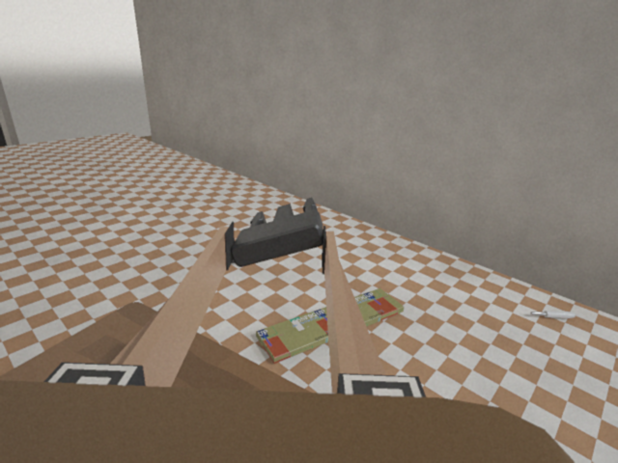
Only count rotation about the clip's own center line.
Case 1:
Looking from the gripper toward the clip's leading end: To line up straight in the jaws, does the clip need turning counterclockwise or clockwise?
clockwise
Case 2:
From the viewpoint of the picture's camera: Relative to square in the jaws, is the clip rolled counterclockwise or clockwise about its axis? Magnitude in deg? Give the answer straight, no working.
counterclockwise, 19 degrees
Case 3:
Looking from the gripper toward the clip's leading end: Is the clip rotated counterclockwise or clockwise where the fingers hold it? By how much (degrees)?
counterclockwise, 19 degrees
